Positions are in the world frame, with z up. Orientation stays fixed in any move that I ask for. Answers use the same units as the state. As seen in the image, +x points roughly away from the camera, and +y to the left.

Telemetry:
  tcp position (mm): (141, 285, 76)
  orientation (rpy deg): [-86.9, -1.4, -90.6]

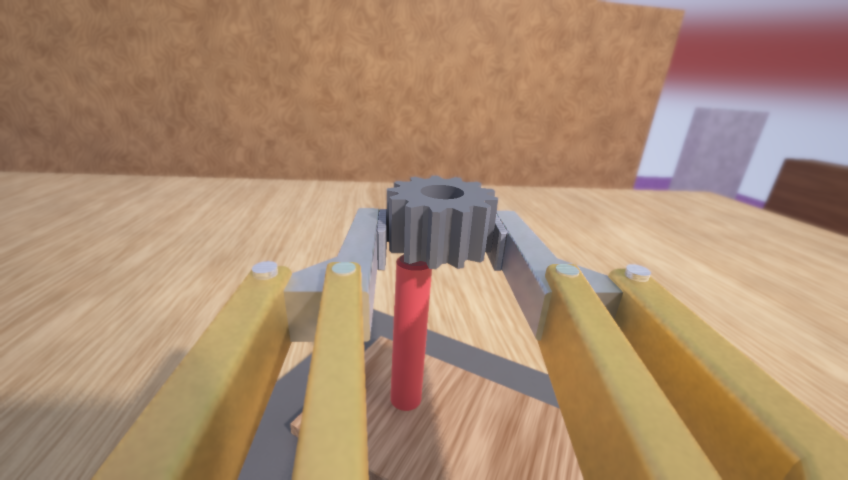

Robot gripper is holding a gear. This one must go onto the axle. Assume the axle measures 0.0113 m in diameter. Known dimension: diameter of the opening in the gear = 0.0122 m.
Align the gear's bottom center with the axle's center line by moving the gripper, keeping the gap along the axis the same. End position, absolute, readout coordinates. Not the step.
(143, 292, 76)

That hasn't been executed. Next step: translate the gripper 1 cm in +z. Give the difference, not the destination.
(0, 0, 10)
